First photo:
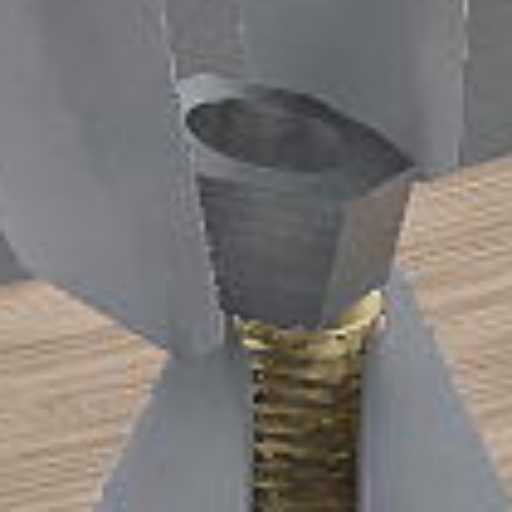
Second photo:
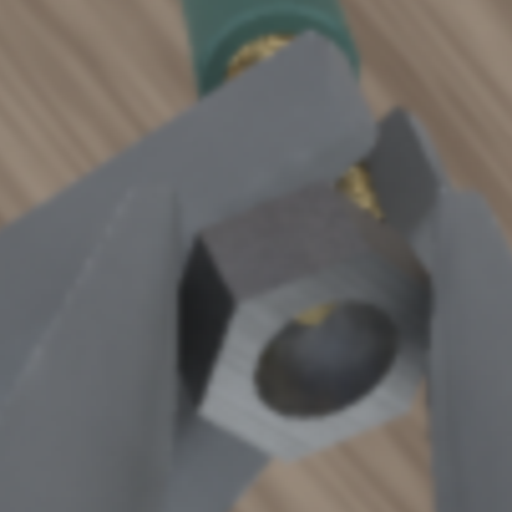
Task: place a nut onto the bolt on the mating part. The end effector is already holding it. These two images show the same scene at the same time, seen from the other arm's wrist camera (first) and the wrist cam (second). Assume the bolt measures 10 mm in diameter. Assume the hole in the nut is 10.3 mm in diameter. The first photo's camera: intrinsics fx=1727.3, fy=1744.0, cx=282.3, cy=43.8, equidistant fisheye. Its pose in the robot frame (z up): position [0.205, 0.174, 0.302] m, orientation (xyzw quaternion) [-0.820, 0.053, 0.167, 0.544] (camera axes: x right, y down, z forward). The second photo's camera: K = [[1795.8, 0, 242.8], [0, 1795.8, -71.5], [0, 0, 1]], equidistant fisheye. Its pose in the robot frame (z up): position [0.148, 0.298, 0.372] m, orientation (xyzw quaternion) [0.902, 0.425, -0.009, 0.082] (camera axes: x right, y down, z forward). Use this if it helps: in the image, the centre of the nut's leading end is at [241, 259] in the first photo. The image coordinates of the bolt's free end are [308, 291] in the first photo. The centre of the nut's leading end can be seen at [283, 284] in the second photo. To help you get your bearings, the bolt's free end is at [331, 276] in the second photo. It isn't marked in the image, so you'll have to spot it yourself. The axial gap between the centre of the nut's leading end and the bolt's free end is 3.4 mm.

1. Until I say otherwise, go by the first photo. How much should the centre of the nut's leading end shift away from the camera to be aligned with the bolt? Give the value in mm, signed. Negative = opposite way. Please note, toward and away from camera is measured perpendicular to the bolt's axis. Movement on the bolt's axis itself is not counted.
1.4

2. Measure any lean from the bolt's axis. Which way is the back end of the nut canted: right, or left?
It's canted right.

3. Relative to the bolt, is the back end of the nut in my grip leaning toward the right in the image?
Yes

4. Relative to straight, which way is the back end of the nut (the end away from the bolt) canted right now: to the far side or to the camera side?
Far side

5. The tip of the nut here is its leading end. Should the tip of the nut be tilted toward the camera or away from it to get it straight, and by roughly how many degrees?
Away from the camera, 7°

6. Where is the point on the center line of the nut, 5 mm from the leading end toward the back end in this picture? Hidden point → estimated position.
[257, 186]

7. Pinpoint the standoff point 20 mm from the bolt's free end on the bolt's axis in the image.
[311, 3]

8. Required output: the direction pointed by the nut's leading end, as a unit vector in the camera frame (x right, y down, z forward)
[-0.20, 0.93, 0.32]

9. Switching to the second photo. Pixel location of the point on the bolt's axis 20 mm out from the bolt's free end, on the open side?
[379, 456]

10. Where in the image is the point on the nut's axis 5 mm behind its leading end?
[308, 329]

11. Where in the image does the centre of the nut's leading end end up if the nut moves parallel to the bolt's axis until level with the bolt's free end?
[277, 257]

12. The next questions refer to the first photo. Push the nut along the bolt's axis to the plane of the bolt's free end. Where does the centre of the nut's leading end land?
[242, 304]
